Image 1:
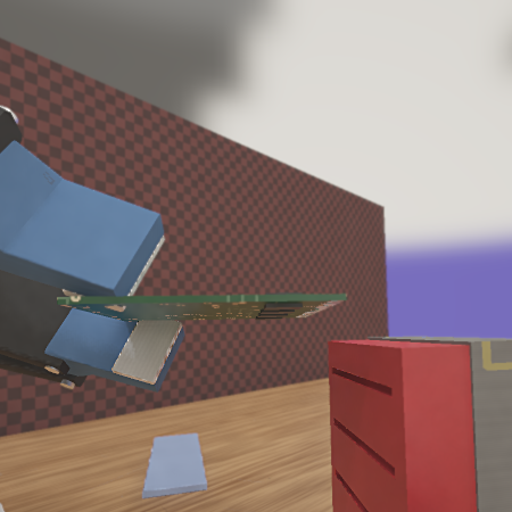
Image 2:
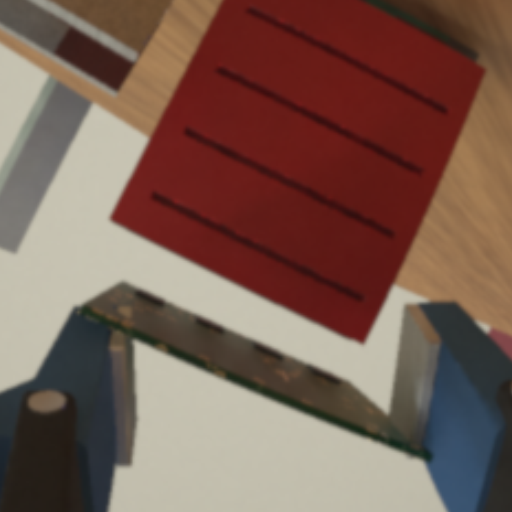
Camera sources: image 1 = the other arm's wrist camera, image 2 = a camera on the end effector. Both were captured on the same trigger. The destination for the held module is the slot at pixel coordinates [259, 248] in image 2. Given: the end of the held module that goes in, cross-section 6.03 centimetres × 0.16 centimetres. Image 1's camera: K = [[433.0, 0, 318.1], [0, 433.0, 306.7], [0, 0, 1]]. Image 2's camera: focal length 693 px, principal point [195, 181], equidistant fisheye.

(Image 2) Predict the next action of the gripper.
Turn the held module 2° clockwise, as seen from its tail end. Shift the held module 6.6 mm right and 20.9 mm up in the image. Then slide it straight in.
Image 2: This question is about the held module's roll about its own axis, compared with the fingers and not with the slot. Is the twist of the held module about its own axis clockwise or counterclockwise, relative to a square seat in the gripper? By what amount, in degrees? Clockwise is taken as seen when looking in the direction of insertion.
25° clockwise
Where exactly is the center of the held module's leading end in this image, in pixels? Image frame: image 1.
[321, 308]
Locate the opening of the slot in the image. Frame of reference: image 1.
[354, 378]
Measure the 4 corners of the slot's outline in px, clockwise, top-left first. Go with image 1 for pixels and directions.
[332, 367], [390, 387], [390, 396], [332, 373]
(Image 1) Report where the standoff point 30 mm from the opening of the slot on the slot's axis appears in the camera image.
[254, 383]
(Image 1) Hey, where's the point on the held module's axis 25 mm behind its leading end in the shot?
[238, 309]
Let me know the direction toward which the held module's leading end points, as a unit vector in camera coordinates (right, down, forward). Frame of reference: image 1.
[0.98, -0.02, 0.20]
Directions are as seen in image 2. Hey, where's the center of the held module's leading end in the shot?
[236, 335]
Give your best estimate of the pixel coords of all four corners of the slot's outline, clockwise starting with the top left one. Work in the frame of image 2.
[156, 192], [363, 295], [360, 302], [152, 199]
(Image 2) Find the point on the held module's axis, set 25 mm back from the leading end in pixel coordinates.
[244, 351]
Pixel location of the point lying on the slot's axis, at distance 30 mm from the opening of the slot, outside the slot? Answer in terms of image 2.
[274, 249]
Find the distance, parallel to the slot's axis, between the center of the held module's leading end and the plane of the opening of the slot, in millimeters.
9.0 mm
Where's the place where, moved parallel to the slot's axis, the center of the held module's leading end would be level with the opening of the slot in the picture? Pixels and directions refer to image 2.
[233, 330]
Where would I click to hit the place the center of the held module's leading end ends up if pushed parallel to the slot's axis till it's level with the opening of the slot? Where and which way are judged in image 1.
[349, 307]
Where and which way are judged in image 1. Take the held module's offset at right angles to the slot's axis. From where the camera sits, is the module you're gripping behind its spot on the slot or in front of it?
Behind
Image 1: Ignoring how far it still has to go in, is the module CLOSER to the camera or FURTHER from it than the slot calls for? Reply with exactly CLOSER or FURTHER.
FURTHER
